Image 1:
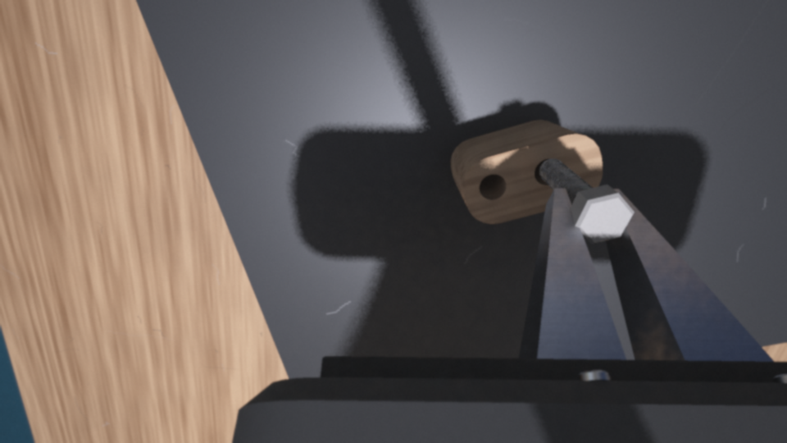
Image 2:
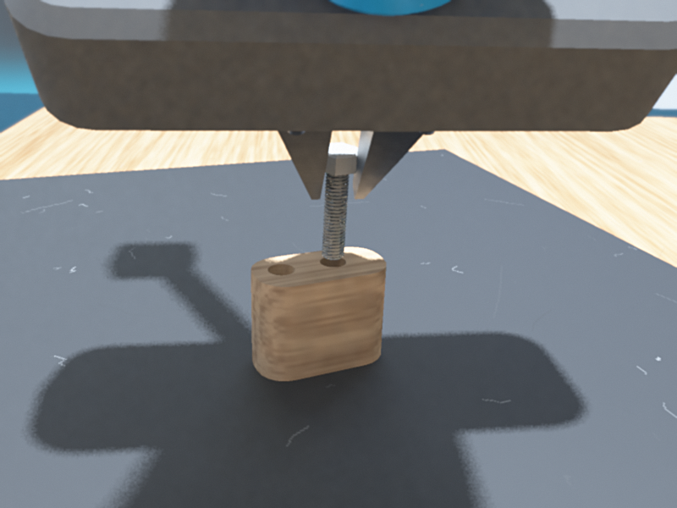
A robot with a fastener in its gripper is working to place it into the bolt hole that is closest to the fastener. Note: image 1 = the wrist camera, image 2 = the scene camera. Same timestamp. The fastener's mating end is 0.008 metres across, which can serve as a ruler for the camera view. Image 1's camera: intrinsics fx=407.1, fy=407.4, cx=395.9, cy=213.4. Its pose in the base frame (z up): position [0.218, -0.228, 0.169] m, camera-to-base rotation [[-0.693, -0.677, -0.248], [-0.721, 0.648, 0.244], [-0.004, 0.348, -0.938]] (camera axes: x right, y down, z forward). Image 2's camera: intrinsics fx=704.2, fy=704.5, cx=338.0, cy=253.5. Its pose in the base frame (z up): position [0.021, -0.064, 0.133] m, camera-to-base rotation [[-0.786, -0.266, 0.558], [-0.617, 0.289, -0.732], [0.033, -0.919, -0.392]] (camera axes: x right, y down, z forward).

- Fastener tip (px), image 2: [332, 255]
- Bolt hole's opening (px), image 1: [548, 172]
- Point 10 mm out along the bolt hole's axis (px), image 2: [333, 234]
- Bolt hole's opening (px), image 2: [333, 261]
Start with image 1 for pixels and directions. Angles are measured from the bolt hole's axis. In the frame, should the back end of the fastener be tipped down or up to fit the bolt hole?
up
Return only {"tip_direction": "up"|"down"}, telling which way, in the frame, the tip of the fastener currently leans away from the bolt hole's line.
{"tip_direction": "up"}
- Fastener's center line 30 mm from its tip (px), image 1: [590, 206]
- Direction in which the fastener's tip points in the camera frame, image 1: [-0.01, -0.42, 0.91]
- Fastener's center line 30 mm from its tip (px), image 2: [337, 174]
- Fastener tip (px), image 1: [550, 169]
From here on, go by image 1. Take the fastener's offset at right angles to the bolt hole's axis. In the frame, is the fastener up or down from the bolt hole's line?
It's up from the line in the frame.
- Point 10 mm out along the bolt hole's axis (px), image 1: [559, 180]
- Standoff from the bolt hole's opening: 1.9 mm
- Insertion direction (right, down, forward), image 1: [0.00, -0.35, 0.94]
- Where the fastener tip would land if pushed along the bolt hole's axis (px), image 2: [332, 260]
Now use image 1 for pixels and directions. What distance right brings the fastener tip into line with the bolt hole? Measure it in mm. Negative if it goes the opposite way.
-0.1
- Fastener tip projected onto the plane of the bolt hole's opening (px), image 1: [548, 168]
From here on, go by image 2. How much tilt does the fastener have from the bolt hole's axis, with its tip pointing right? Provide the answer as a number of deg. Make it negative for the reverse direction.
-1
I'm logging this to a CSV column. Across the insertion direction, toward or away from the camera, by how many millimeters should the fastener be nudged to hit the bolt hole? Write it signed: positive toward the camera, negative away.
1.4
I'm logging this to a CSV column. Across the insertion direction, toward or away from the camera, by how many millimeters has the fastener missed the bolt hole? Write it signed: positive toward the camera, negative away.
-1.4
